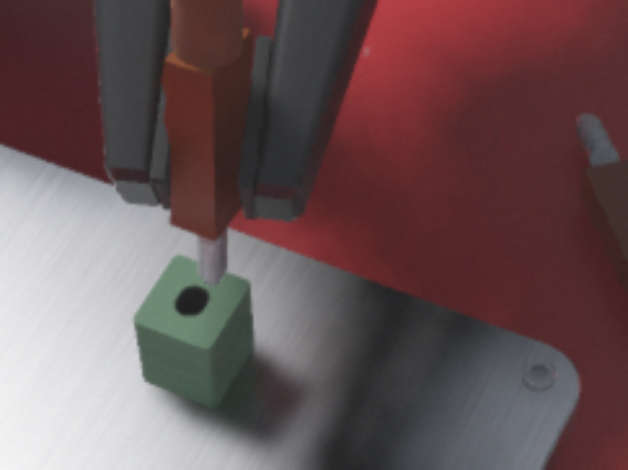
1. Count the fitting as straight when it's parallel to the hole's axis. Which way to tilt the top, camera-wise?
Toward the camera.
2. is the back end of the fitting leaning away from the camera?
yes
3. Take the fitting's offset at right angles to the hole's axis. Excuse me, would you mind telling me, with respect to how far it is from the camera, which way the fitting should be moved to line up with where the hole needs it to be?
Farther from the camera
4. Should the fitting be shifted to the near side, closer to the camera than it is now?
No
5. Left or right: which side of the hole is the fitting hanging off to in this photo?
right
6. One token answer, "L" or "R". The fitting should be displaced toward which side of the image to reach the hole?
L
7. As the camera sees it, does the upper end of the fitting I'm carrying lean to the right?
Yes
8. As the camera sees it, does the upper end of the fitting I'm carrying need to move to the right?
No
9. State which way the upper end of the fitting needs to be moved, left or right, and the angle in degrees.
Left, 3.3 degrees
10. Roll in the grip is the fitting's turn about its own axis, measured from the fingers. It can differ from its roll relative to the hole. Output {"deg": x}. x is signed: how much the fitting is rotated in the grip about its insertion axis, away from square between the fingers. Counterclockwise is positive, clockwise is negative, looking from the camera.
{"deg": -19.5}
